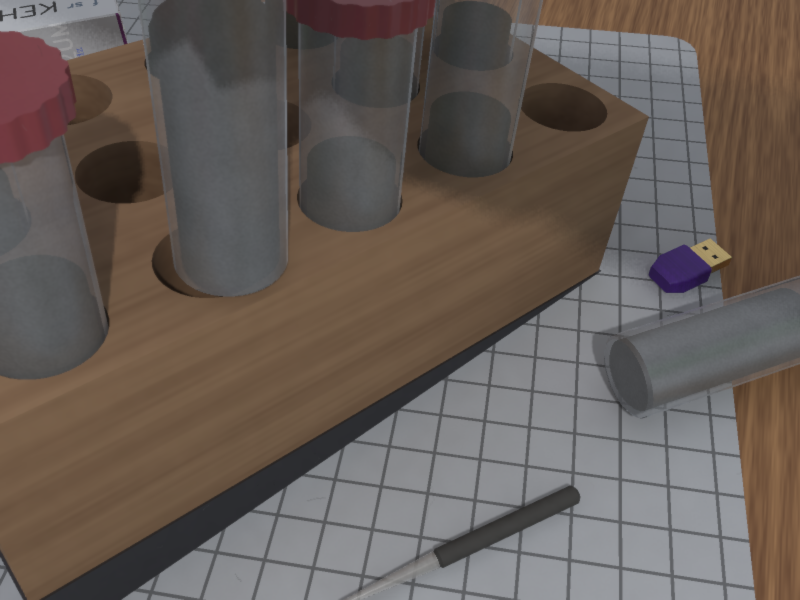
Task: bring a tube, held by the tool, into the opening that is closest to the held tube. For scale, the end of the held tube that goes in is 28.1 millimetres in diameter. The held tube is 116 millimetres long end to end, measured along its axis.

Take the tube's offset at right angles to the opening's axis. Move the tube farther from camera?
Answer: Yes
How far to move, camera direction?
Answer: 3.5 mm away from the camera.
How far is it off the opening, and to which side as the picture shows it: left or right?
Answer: 4.9 mm to the right
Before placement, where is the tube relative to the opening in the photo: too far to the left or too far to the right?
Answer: It's too far to the right.
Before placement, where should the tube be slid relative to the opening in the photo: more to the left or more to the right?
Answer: It should be slid more to the left.
